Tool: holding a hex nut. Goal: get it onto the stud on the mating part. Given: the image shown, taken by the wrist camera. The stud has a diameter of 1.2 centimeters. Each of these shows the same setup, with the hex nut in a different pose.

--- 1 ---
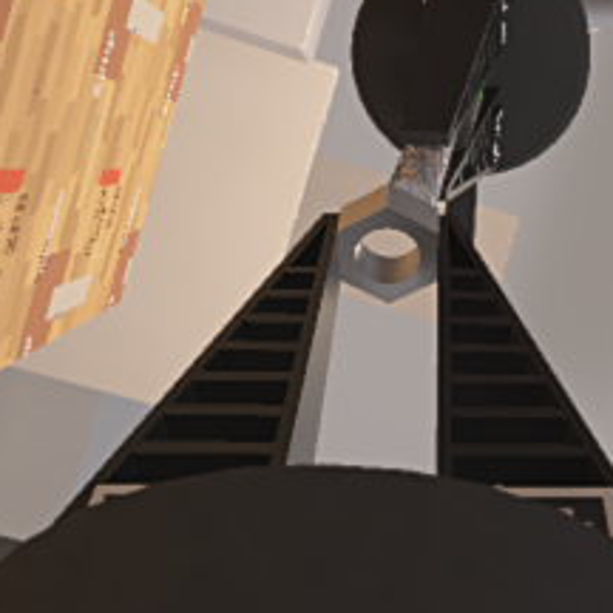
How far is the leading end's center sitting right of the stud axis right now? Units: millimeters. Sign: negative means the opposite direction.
-2
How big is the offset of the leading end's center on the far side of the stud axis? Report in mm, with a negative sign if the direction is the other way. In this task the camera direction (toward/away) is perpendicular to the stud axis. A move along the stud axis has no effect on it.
-5
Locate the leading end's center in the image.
(390, 230)

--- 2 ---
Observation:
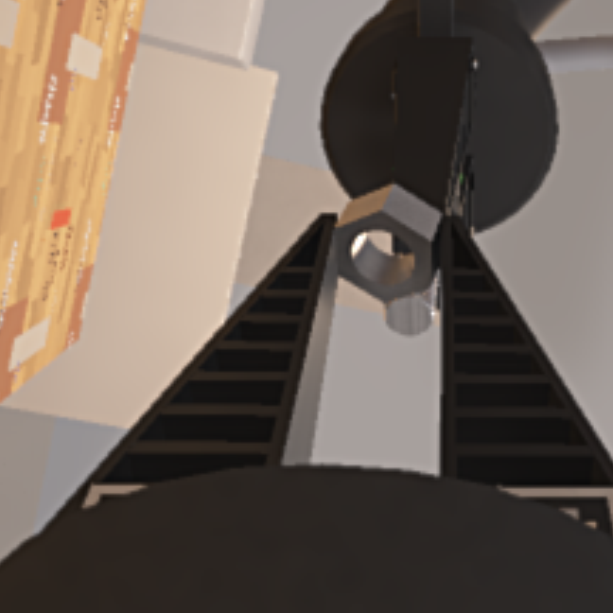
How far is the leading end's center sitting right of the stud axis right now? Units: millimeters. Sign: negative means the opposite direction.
-6
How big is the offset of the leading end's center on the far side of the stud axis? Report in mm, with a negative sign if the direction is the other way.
-29
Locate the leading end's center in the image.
(395, 230)

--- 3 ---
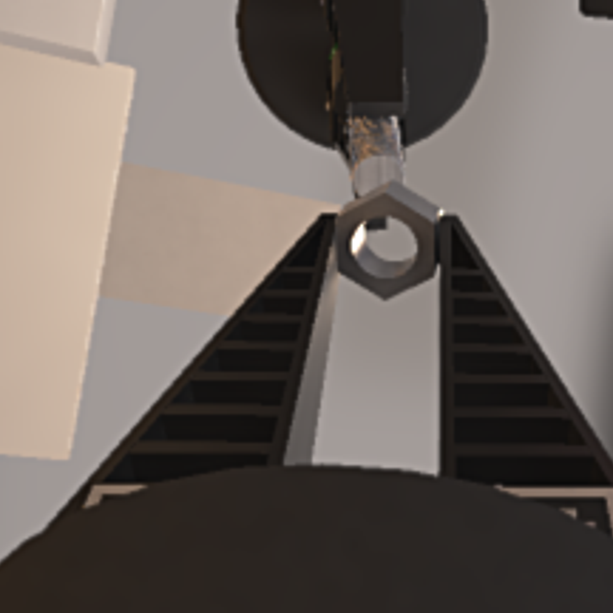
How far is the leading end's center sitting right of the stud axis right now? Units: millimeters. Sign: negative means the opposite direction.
2
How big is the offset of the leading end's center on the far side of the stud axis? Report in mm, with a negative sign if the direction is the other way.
5
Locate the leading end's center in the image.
(393, 232)

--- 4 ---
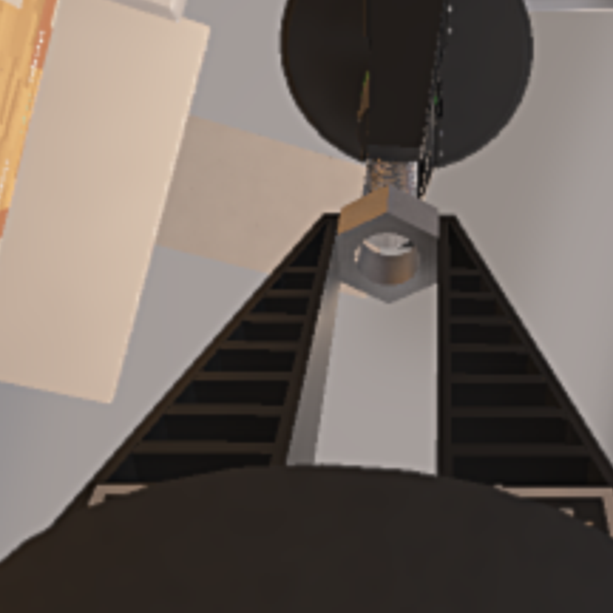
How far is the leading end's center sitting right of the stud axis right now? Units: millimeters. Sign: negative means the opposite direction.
1
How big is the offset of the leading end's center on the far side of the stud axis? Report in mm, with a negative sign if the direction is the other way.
-4
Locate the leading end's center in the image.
(390, 230)

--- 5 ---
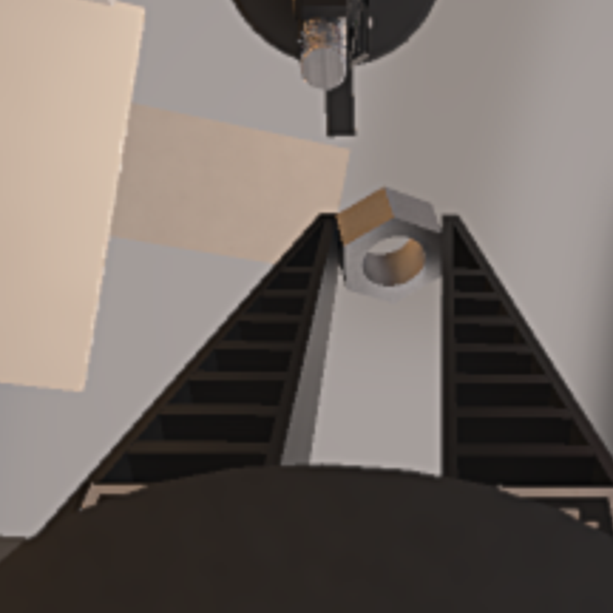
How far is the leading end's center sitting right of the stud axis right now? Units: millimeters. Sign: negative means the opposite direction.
13
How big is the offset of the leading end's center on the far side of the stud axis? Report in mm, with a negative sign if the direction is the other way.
5
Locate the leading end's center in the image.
(384, 229)

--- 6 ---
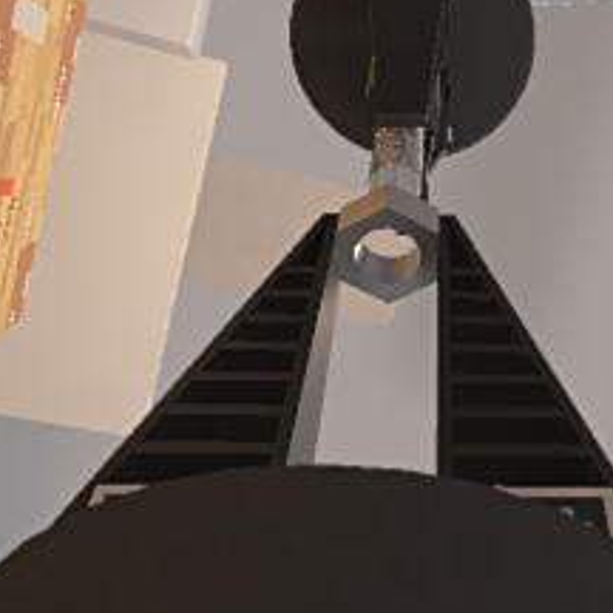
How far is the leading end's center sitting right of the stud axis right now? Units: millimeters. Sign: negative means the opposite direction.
0
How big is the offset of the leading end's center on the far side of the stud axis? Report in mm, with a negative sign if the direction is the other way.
0
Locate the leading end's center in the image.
(390, 230)

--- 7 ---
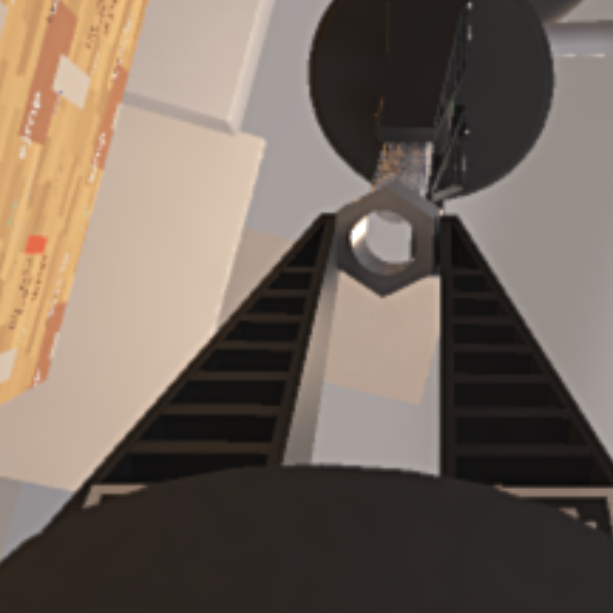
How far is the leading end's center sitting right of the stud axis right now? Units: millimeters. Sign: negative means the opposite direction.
1
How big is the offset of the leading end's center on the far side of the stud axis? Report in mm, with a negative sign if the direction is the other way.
2
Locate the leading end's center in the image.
(394, 233)

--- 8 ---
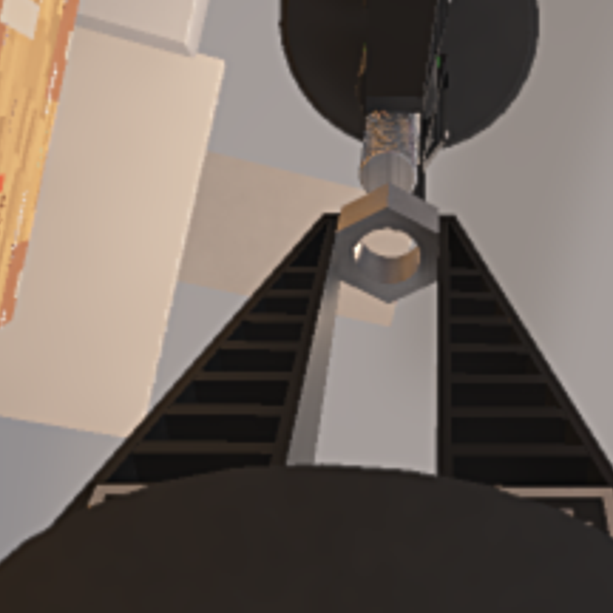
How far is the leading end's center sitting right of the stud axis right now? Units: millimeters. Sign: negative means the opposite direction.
2
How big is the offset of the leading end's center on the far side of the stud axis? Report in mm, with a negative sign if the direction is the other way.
10
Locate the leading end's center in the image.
(390, 230)
